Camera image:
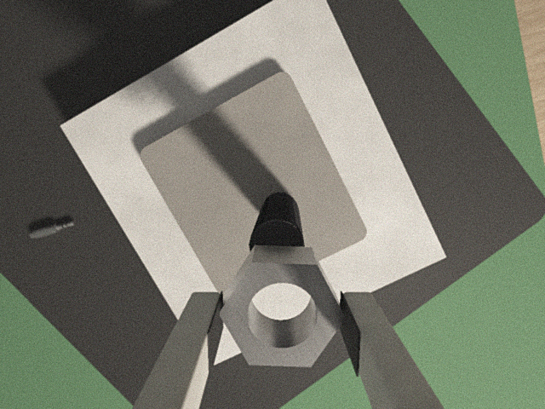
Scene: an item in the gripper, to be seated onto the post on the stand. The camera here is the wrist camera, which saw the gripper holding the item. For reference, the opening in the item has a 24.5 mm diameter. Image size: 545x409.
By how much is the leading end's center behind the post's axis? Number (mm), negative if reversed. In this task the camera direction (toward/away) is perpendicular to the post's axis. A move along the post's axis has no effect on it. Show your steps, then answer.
Leading end at [280, 291], post at [276, 246]
Gap along the axis ≈ 9.7 mm
Pushed straight on, it lands at [281, 282]
Its miss has a component of 35.2 px away from the viewer
Scale that way ≈ 2.24 px/mm
Offset = 35.2 / 2.24 = 15.7 mm
=> 15.7
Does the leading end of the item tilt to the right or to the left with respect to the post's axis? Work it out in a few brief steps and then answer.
Leading end at [280, 291]
20 mm back along its center line: [282, 315]
If it were straight, that would be at [280, 315]
The difference has a component of 2.2 px to the right
At about 2.86 px/mm, that's 2.2 / 2.86 = 0.8 mm
Its rear end leans asin(0.8 / 20) = 2° that way, so its leading end points to the left
=> Left
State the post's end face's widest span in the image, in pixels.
51 px
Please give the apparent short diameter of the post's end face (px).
49 px
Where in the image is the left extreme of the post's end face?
[251, 245]
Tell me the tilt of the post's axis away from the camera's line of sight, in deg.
17°
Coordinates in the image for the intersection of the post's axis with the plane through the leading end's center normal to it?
[275, 254]
